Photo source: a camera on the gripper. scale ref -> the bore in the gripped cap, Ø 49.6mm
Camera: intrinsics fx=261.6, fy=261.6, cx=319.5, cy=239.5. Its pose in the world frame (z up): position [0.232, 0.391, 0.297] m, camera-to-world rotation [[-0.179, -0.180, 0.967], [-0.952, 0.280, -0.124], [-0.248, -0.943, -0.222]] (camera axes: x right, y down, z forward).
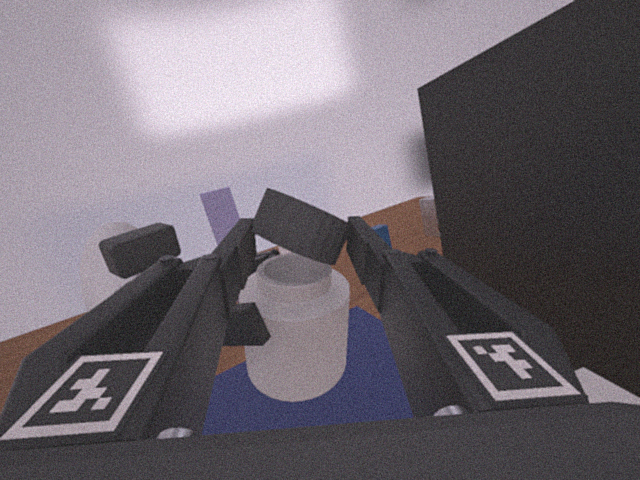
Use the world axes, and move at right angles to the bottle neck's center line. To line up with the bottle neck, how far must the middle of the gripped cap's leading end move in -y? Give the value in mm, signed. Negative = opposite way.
+1
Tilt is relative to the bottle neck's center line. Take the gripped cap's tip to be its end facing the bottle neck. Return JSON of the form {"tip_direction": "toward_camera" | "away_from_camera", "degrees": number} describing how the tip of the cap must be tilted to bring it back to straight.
{"tip_direction": "away_from_camera", "degrees": 16}
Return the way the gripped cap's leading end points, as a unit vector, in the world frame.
[-0.05, 0.63, -0.77]
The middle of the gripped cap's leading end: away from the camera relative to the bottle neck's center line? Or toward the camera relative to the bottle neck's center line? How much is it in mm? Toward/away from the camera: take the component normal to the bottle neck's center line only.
toward, 7 mm
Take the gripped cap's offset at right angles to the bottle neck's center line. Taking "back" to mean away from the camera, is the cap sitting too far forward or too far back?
too far forward
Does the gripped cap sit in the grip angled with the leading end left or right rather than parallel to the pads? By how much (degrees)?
left, 25 degrees
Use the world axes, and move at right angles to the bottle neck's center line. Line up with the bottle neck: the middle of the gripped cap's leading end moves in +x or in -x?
+x
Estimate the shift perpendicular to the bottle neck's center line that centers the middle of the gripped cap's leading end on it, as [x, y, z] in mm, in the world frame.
[6.5, -1.1, 1.0]
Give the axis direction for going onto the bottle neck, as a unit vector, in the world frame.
[0.18, 0.22, -0.96]
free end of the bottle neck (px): (294, 267)
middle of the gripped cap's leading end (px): (293, 246)
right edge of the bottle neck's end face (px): (329, 265)
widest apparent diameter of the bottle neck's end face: 72 px
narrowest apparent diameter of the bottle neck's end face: 33 px
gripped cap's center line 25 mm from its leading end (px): (309, 208)
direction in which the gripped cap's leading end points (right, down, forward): [-0.40, 0.92, 0.04]
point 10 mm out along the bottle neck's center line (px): (294, 253)
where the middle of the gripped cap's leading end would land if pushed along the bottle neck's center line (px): (294, 272)
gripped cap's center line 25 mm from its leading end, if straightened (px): (291, 205)
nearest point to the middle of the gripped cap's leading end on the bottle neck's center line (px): (293, 242)
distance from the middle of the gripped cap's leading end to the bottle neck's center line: 7 mm
